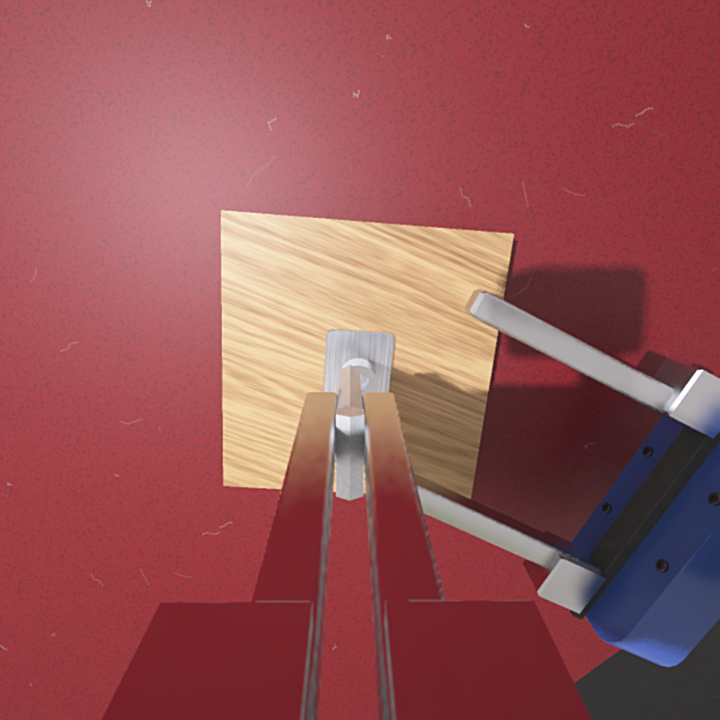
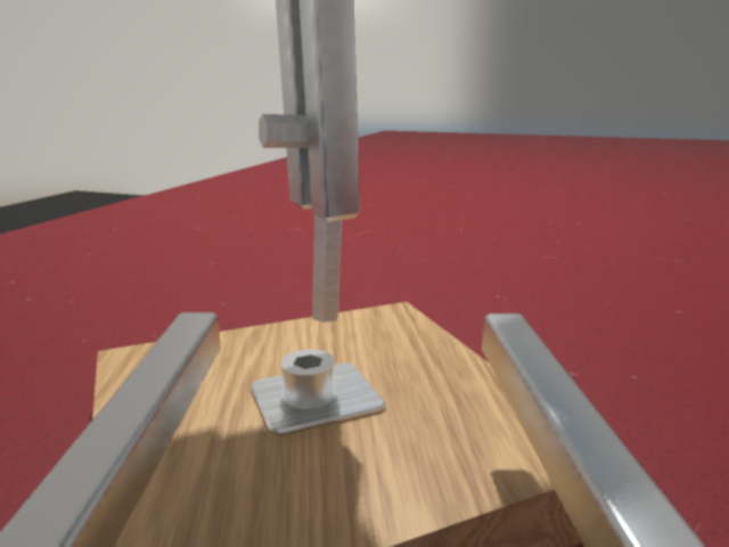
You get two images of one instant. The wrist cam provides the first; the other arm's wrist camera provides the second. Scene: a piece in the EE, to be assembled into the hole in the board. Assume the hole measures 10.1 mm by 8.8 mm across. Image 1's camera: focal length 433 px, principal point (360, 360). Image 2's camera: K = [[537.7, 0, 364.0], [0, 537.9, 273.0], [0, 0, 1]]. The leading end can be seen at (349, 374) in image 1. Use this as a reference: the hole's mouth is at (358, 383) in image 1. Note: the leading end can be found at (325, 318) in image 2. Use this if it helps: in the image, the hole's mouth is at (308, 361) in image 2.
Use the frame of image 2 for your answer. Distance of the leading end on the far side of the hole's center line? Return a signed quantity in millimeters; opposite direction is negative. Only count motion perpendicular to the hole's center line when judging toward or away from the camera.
6.8
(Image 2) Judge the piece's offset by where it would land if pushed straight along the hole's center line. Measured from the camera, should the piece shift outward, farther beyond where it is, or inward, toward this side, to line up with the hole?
Inward
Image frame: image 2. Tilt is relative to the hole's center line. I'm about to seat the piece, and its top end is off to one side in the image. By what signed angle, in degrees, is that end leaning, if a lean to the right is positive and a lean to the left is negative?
3°
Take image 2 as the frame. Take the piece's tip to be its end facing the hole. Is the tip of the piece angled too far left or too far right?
Too far left
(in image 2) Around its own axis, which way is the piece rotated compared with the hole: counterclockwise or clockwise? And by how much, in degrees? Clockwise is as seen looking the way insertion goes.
4° counterclockwise
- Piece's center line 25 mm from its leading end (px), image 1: (349, 392)
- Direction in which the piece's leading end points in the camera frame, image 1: [-0.02, -0.22, 0.97]
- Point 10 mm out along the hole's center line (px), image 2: (307, 333)
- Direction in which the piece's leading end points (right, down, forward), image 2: [-0.05, 0.95, 0.30]
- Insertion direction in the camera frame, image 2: [-0.01, 0.95, 0.32]
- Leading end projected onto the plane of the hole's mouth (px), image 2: (325, 351)
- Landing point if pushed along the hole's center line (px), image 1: (349, 366)
